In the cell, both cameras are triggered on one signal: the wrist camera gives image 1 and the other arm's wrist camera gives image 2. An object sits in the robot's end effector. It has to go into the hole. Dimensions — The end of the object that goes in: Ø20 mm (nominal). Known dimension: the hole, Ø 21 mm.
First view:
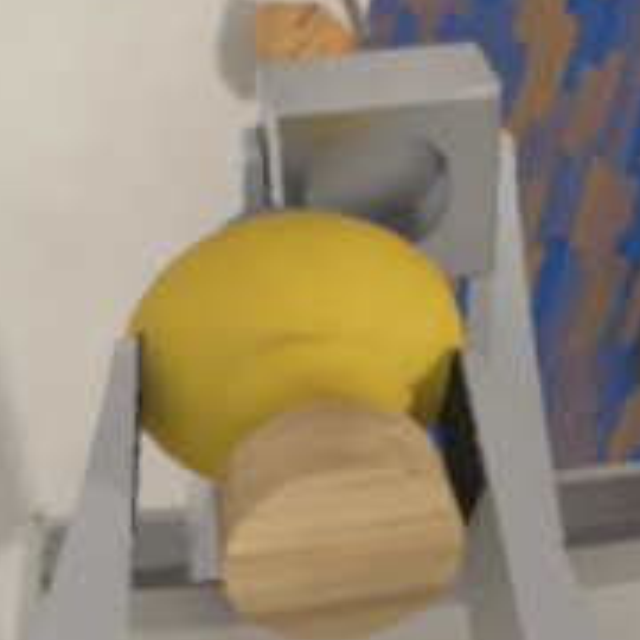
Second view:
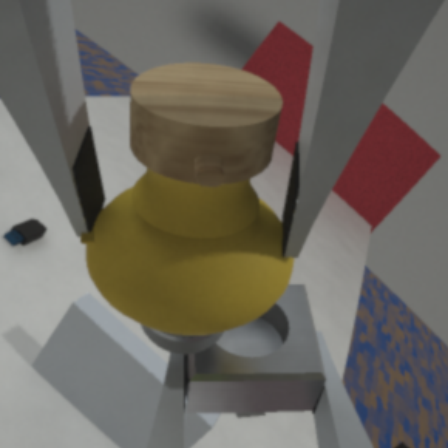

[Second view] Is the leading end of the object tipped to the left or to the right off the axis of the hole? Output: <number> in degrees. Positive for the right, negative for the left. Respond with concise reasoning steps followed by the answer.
Leading end at [182, 323]
50 mm back along its center line: [202, 130]
If it were straight, that would be at [192, 132]
The difference has a component of 9.6 px to the right
At about 5.94 px/mm, that's 9.6 / 5.94 = 1.6 mm
Its rear end leans asin(1.6 / 50) = 2° that way, so its leading end points to the left
=> -2

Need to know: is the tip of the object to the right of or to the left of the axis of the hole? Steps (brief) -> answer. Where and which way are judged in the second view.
Leading end at [182, 323], hole at [248, 323]
Gap along the axis ≈ 6.2 mm
Pushed straight in, it lands at [181, 339]
Its miss has a component of 63.6 px to the left
Scale that way ≈ 4.09 px/mm
Offset = 63.6 / 4.09 = 15.6 mm
=> Left

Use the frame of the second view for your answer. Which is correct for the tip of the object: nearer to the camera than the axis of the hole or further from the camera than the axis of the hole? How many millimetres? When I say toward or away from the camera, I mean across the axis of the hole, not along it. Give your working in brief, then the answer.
The second view: leading end at [182, 323], hole at [248, 323]
The first view: leading end at [269, 262], hole at [380, 194]
Let g be the gap along the axis, d the offset away from the second view's camera, and s the offset to the right in the second view
s ≈ -15.6 mm
In the second view it looks -3.1 mm out along the axis: 0.65 g + 0.76 d + 0.07 s = -3.1
In the first view it looks 3.5 mm out along the axis: 0.52 g - 0.77 d + 0.38 s = 3.5
Solving: g = 6.3 mm, d = -8.0 mm
=> 8.0 mm nearer

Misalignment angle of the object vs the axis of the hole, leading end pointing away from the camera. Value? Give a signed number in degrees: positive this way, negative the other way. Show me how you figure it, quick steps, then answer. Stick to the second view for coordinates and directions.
Leading end at [182, 323]
50 mm back along its center line: [202, 130]
If it were straight, that would be at [192, 132]
The difference has a component of 3.1 px further from the camera
At about 2.96 px/mm, that's 3.1 / 2.96 = 1.0 mm
Its rear end leans asin(1.0 / 50) = 1° that way, so its leading end points nearer to the camera
=> -1
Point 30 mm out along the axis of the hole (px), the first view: [424, 316]
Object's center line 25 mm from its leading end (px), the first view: [297, 369]
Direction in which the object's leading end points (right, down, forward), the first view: [-0.05, -0.53, 0.85]
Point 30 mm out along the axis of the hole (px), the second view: [265, 231]
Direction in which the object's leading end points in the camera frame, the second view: [-0.06, 0.66, 0.75]
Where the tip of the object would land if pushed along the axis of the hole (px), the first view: [264, 239]
